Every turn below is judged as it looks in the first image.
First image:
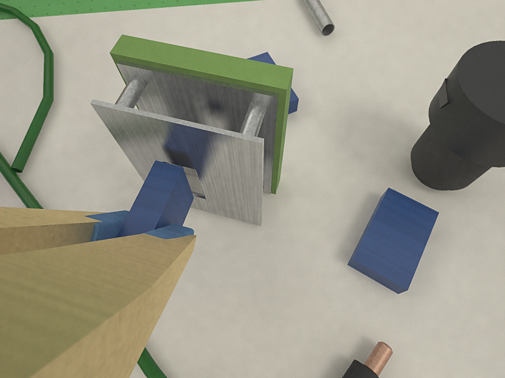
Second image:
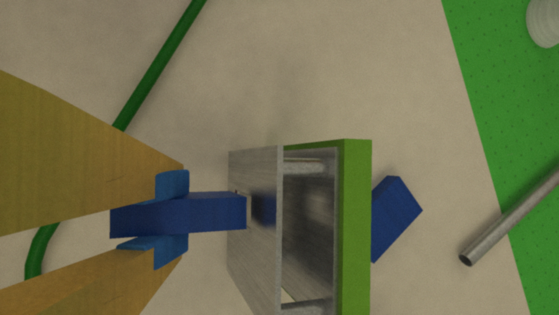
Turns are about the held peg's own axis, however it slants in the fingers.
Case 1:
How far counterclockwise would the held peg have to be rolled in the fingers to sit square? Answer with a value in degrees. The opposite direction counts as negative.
0

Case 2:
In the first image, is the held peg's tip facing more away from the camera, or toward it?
away
